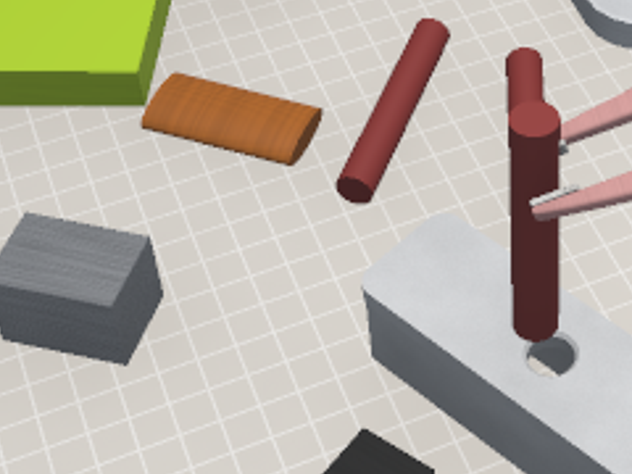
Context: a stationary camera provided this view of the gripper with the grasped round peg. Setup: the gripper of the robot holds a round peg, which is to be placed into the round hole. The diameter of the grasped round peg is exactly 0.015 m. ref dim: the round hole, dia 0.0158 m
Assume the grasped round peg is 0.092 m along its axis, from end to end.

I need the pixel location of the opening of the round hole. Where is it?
x=551, y=353

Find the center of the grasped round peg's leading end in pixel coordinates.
x=535, y=323

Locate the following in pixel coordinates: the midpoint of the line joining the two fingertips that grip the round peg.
x=525, y=185

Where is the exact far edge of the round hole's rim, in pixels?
x=551, y=333

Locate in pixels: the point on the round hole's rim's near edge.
x=551, y=373

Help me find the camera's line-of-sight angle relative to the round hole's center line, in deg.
36°

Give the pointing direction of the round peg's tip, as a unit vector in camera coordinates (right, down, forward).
[-0.03, 0.76, 0.65]

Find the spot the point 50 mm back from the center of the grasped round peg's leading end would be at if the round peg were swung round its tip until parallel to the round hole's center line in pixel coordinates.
x=535, y=222

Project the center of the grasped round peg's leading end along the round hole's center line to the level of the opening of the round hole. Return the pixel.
x=535, y=346

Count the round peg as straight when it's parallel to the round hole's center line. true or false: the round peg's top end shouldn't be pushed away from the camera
true

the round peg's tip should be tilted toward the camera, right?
no

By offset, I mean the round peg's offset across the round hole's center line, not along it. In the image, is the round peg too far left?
Yes

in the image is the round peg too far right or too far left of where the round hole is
too far left
